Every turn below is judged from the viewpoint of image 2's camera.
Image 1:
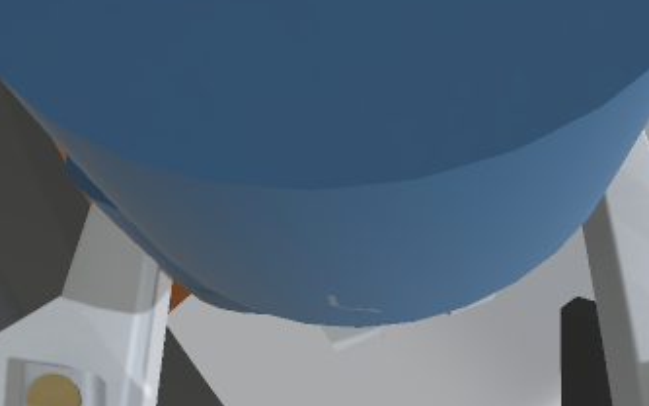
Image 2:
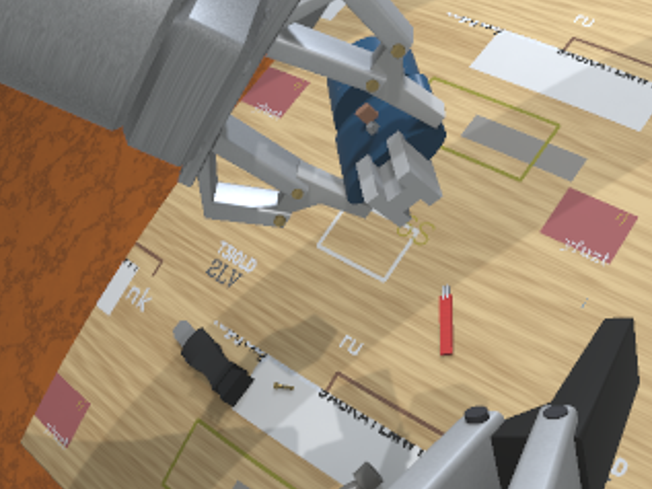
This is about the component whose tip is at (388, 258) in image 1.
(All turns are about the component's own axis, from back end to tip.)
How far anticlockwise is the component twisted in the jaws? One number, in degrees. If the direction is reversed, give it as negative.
-19
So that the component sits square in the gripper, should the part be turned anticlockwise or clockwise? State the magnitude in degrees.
19 degrees anticlockwise
